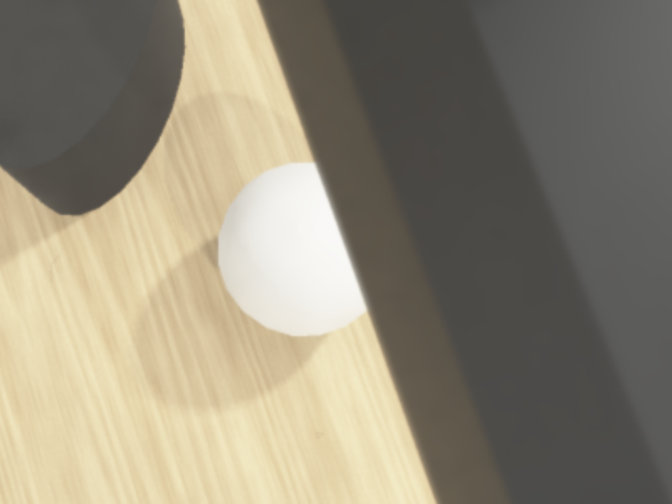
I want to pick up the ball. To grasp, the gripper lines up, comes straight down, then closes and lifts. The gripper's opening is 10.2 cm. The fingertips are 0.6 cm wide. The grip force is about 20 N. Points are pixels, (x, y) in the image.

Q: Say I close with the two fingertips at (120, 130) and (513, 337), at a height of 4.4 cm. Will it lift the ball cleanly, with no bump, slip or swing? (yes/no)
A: no
